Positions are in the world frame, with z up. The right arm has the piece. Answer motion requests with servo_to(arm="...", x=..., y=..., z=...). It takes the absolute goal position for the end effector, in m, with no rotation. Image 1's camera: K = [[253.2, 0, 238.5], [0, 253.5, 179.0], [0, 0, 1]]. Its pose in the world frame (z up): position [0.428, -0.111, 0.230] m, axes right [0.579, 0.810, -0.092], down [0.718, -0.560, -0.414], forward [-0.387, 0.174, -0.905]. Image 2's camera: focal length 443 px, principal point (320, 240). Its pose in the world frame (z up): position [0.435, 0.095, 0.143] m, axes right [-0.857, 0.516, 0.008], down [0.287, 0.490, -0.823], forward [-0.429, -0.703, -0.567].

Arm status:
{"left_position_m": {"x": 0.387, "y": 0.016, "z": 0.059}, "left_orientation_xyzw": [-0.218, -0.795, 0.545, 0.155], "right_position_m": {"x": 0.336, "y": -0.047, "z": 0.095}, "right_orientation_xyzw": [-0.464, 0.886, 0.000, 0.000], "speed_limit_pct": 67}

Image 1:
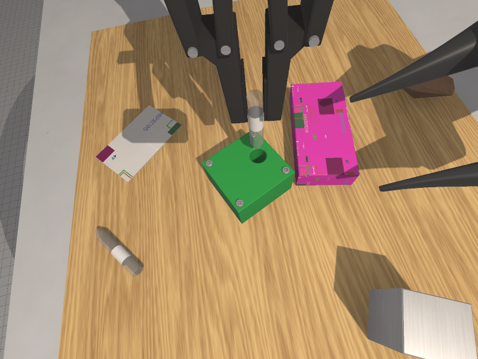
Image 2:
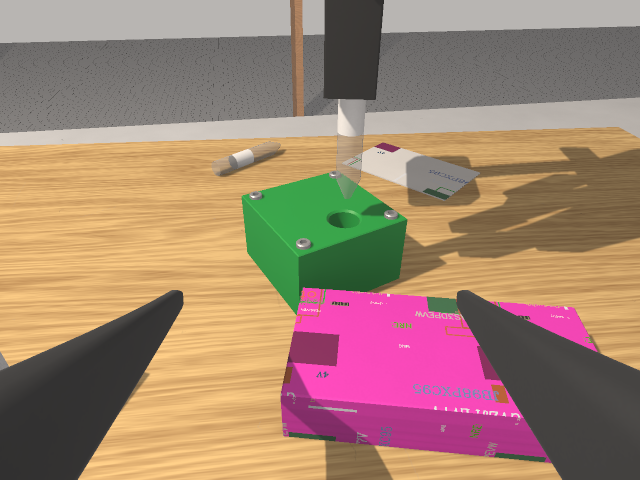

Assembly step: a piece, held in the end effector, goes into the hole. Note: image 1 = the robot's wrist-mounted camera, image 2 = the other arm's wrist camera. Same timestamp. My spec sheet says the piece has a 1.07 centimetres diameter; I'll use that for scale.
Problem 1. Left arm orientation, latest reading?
[-0.218, -0.795, 0.545, 0.155]
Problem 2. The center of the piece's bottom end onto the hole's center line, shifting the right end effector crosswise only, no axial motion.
servo_to(arm="right", x=0.337, y=-0.047, z=0.095)
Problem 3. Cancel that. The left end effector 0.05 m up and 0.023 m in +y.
servo_to(arm="left", x=0.387, y=0.039, z=0.109)
